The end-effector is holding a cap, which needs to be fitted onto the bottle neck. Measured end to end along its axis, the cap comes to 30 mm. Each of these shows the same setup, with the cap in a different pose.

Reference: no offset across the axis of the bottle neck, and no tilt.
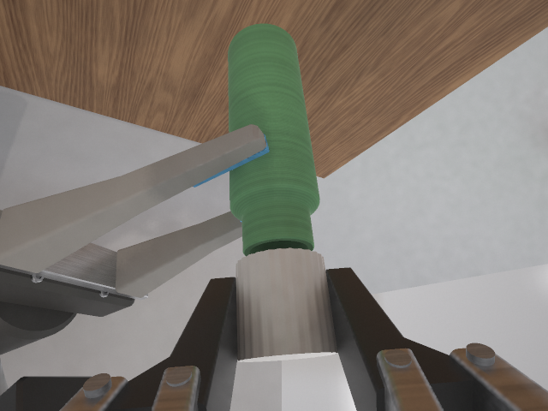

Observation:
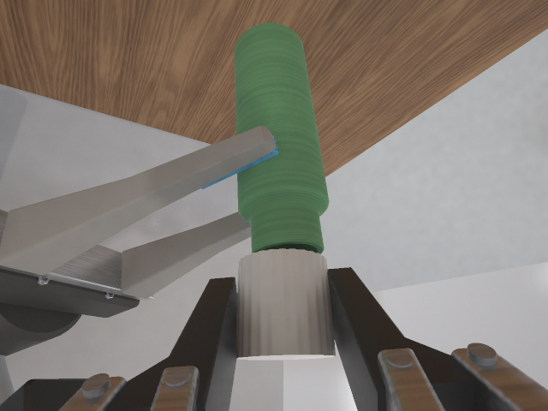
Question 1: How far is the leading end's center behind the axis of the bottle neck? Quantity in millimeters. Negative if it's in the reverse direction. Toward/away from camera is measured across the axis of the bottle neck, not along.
0

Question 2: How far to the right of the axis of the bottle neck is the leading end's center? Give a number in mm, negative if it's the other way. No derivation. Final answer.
-2

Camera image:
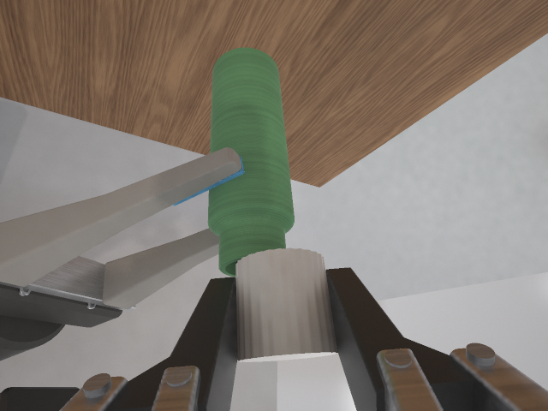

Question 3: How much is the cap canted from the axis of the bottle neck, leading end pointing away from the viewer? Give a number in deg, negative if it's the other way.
-1

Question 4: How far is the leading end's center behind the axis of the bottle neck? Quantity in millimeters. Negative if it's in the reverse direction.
-8

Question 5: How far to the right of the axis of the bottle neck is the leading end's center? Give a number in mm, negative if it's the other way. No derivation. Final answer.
9

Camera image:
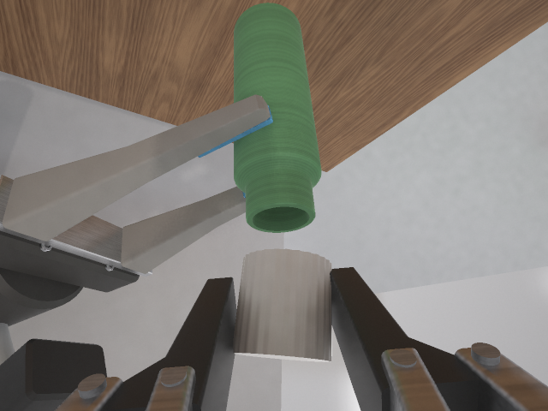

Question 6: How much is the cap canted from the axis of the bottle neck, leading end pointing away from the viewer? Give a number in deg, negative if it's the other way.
-1

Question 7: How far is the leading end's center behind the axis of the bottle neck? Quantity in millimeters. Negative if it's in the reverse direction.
2

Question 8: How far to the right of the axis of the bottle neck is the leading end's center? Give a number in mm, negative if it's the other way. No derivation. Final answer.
1

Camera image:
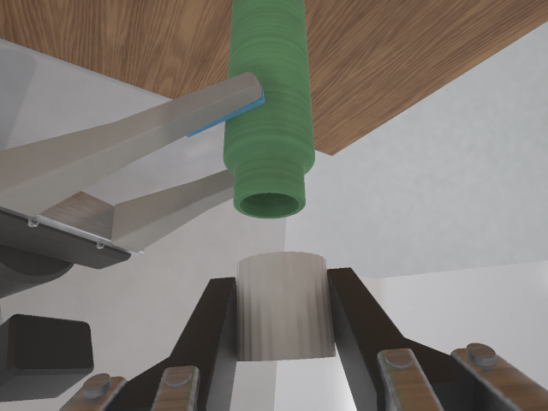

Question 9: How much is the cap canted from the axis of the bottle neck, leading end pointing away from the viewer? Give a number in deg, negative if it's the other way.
-1

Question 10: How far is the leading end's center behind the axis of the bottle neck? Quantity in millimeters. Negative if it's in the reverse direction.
7

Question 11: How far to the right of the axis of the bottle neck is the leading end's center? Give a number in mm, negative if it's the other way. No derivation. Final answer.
4

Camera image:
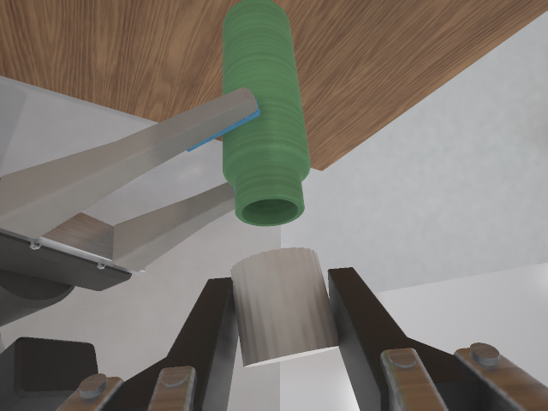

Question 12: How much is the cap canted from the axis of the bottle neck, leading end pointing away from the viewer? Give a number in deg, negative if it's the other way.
0

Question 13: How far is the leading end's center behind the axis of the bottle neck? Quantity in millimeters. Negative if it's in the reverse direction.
3

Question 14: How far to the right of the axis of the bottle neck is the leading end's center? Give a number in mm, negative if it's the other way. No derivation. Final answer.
0
